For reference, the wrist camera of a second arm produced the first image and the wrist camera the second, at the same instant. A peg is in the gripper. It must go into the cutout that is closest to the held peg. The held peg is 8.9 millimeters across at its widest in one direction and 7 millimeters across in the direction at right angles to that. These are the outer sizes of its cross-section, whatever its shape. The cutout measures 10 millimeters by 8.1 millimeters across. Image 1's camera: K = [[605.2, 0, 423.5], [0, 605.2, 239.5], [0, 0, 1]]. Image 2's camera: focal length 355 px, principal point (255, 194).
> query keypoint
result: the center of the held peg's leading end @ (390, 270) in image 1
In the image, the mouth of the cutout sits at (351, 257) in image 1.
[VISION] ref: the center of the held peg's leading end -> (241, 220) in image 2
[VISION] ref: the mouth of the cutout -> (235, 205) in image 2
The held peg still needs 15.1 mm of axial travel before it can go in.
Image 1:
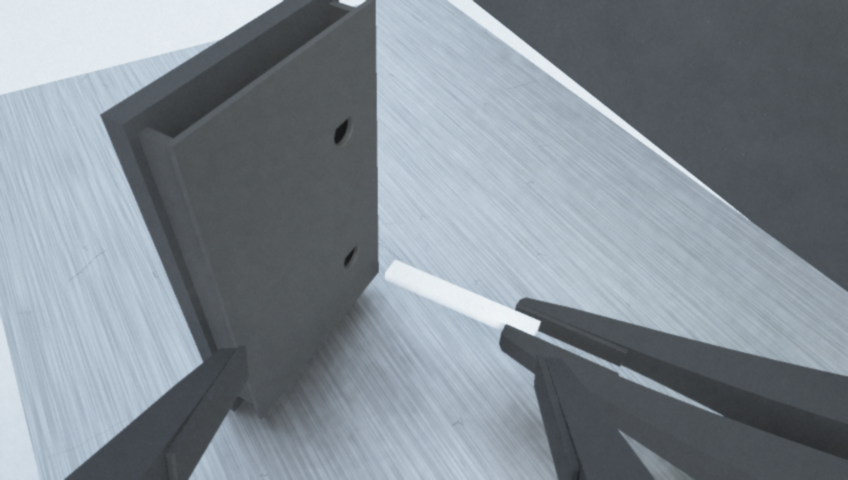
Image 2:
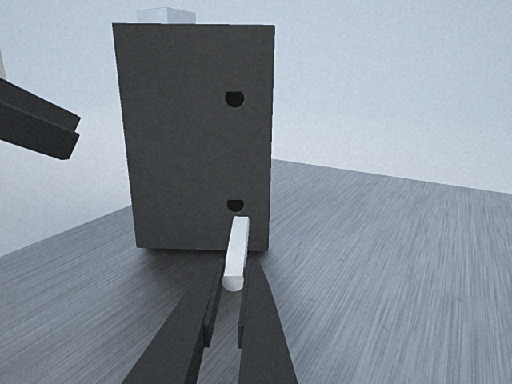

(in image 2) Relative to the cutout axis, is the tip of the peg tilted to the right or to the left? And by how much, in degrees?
1 degree left
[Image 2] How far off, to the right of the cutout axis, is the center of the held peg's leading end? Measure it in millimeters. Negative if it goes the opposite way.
5
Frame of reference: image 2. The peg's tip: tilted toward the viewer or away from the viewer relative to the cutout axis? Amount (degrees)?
1 degree away
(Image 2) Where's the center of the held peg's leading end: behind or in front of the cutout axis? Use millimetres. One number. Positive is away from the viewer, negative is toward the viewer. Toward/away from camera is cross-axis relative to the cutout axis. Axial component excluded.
2
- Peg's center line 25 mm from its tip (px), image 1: (447, 294)
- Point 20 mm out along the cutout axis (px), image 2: (232, 218)
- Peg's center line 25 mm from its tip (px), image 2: (238, 240)
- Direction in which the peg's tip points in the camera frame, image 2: [0.01, -0.32, 0.95]
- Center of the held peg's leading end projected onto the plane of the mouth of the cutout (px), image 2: (243, 210)
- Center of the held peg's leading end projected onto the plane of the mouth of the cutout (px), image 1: (358, 255)
